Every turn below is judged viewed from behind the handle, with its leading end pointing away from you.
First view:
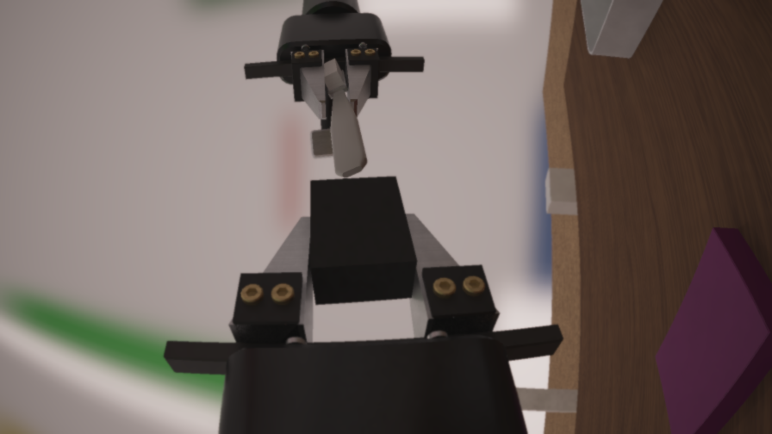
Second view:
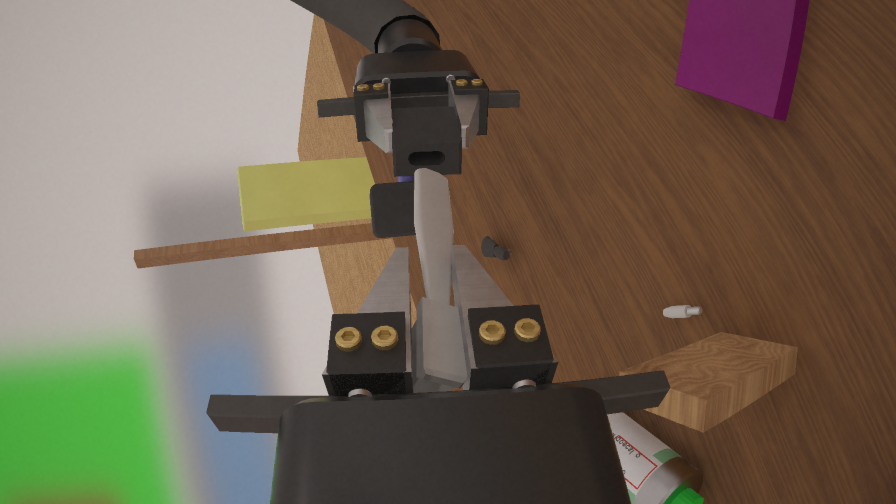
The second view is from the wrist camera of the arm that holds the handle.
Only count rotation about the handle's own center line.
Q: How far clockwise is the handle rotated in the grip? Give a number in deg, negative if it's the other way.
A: 24
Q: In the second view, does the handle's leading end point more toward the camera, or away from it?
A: away
